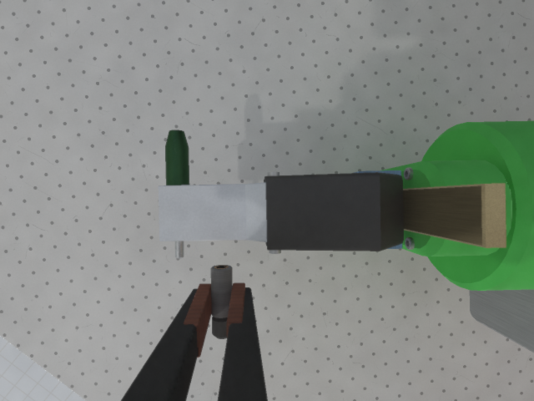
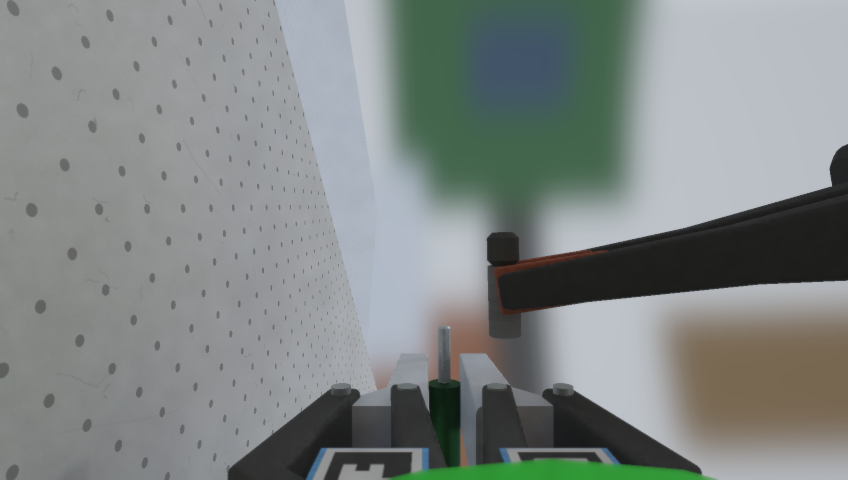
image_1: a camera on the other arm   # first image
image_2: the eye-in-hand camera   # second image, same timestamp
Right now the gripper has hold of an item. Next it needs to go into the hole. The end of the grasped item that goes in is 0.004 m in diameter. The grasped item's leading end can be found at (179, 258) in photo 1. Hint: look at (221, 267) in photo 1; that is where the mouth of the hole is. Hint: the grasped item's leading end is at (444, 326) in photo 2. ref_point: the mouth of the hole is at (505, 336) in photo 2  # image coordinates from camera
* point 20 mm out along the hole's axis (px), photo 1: (220, 217)
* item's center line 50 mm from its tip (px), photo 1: (177, 147)
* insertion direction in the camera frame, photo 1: [0.02, 1.00, 0.03]
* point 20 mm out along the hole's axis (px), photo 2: (506, 410)
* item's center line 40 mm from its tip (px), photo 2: (444, 453)
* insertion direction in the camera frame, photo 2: [-0.02, -1.00, 0.01]
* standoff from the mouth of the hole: 0 mm
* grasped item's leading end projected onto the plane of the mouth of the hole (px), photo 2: (444, 324)
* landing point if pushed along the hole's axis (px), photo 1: (179, 259)
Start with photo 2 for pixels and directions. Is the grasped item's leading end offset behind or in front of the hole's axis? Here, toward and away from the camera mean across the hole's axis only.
behind
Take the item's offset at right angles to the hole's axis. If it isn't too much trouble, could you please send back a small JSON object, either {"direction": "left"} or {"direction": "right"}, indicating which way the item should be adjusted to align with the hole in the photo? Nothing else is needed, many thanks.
{"direction": "right"}
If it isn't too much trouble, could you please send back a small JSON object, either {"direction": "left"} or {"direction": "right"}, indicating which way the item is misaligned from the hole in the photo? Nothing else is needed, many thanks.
{"direction": "left"}
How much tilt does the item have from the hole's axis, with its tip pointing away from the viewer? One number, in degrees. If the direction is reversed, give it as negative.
-0.2
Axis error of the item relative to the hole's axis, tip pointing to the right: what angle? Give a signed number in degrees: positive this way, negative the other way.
1.4
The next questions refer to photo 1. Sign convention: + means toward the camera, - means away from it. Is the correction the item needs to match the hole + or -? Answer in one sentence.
The correction is +.
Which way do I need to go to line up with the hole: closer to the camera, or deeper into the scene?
Closer to the camera.
